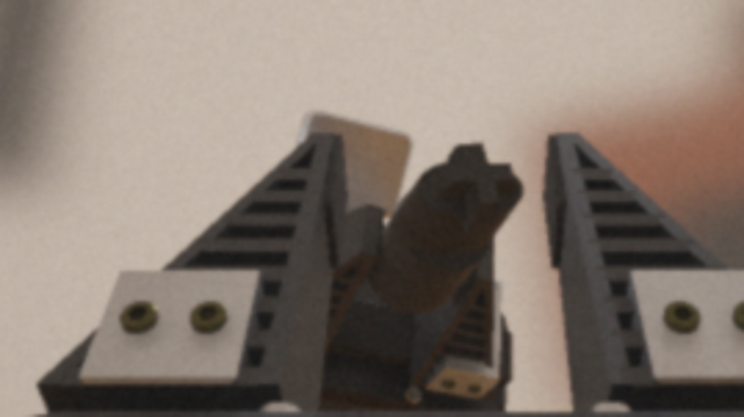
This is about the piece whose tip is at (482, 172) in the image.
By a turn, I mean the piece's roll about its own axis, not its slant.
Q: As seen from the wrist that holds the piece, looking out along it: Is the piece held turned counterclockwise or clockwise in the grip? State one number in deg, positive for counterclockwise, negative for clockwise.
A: -17
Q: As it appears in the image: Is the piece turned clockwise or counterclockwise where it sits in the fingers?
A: counterclockwise
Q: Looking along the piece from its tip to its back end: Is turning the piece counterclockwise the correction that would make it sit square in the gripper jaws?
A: no
